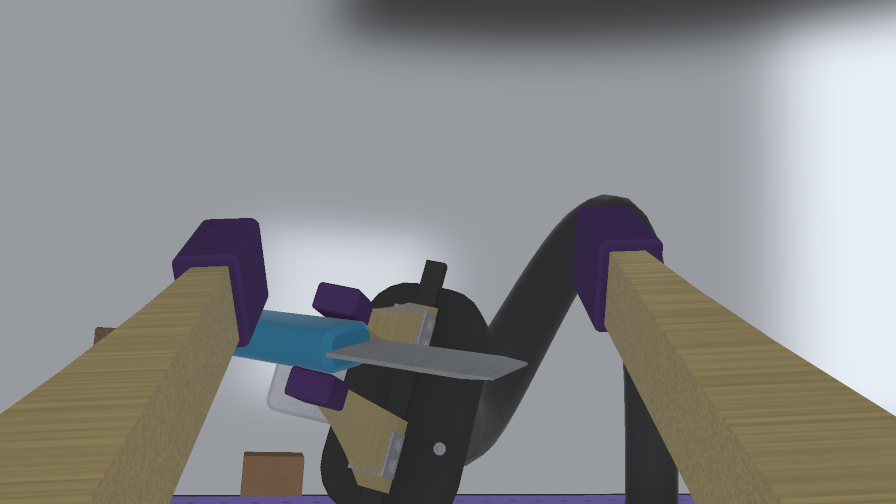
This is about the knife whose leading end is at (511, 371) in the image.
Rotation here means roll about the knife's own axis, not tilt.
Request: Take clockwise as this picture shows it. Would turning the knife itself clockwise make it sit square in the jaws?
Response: Yes
